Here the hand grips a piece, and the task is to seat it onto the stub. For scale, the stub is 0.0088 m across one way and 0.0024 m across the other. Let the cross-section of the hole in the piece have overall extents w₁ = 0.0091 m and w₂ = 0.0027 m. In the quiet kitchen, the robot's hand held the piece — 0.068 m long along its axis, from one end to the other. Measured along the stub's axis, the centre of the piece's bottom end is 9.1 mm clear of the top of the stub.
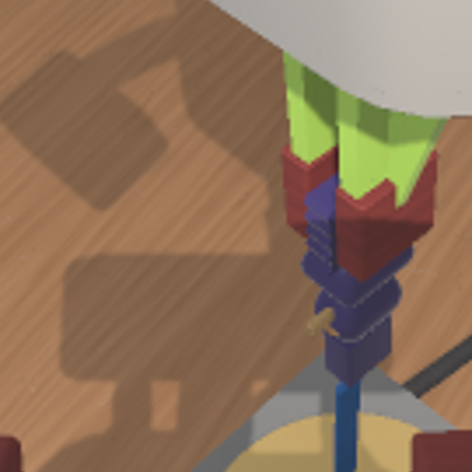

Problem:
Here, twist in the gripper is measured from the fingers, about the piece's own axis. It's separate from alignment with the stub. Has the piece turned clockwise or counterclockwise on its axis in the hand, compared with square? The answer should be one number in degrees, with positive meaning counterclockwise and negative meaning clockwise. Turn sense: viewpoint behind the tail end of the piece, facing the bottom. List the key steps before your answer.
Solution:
Across its bottom, its midline runs from (336, 378) to (379, 343)
Square in the fingers, that would run from (336, 378) to (379, 343)
So it's rolled about 0°
So: 0
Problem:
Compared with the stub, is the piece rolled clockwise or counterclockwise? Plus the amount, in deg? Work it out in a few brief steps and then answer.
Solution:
Across its bottom, its midline runs from (336, 378) to (379, 343)
Matched to the stub, that would run from (338, 379) to (378, 342)
So it's rolled about 3° clockwise
So: clockwise, 3°
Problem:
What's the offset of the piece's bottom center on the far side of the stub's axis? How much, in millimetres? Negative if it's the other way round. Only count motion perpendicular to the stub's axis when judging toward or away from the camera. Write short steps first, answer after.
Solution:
Bottom at (358, 360), stub at (348, 380)
Gap along the axis ≈ 9.1 mm
Pushed straight on, it lands at (357, 379)
Its miss has a component of 0.9 px farther from the camera
Scale that way ≈ 3.29 px/mm
Offset = 0.9 / 3.29 = 0.3 mm
So: 0.3
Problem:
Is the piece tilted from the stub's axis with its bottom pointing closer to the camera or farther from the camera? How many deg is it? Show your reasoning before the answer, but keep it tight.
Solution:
If it were straight, the piece would be seen about 33° from end-on
It's seen about 35° from end-on
Its tail end leans 35 - 33 = 2° farther from the camera, so its bottom points closer to the camera
So: closer, 2°
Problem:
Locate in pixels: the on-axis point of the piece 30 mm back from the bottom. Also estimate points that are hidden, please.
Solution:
(357, 286)
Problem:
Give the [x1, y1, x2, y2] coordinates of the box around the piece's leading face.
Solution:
[324, 333, 392, 389]
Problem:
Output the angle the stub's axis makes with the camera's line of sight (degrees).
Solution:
32°
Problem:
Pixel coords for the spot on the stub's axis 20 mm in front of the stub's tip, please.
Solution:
(350, 336)
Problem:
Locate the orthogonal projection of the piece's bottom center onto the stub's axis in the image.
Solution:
(349, 360)
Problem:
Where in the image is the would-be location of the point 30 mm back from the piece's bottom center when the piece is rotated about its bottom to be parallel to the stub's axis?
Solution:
(362, 290)
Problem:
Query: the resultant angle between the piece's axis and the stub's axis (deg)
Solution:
3°
